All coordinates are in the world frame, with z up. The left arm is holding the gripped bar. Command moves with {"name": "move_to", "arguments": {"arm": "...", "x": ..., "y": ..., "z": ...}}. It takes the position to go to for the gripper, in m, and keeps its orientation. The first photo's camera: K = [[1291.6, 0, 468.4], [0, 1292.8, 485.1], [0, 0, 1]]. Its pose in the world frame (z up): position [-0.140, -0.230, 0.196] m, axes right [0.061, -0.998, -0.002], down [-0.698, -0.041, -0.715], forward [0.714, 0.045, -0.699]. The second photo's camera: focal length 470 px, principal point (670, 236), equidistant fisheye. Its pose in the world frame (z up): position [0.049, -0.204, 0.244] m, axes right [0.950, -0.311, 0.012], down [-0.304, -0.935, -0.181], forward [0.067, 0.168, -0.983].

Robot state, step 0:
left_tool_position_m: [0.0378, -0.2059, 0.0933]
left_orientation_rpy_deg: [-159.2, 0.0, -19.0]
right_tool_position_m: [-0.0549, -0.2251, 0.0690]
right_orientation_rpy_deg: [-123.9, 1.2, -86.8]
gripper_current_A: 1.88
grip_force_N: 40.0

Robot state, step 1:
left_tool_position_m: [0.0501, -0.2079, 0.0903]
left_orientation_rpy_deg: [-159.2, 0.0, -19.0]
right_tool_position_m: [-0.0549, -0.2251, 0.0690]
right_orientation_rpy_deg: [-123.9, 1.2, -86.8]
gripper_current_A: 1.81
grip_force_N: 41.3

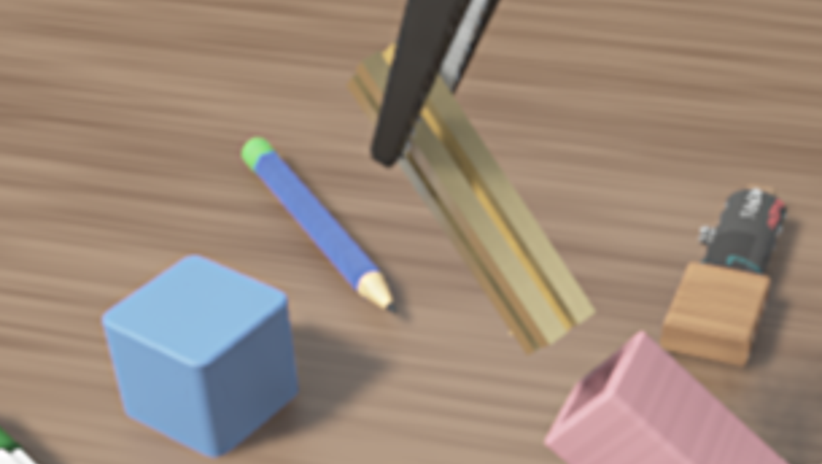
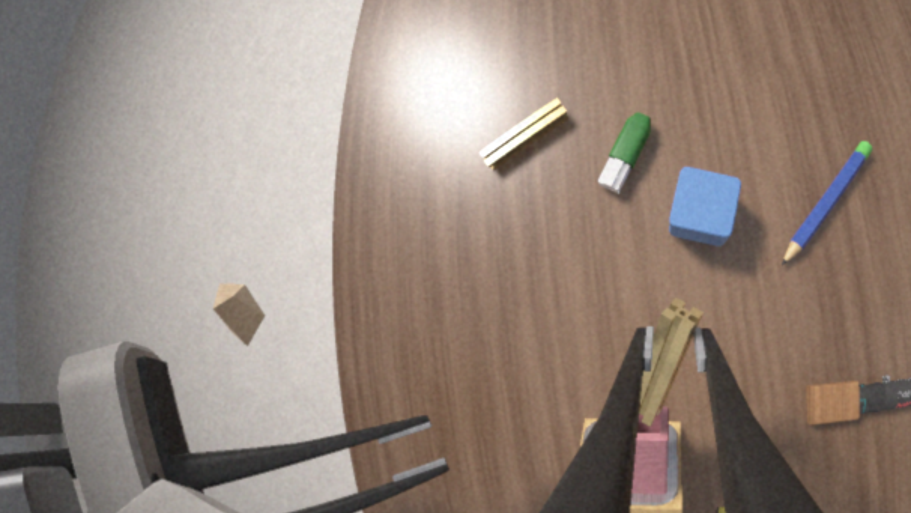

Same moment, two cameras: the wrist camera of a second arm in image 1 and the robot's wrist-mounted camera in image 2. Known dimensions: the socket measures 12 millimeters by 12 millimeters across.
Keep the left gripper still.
{"name": "move_to", "arguments": {"arm": "left", "x": 0.0501, "y": -0.2079, "z": 0.0903}}

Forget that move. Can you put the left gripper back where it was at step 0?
{"name": "move_to", "arguments": {"arm": "left", "x": 0.0378, "y": -0.2059, "z": 0.0933}}
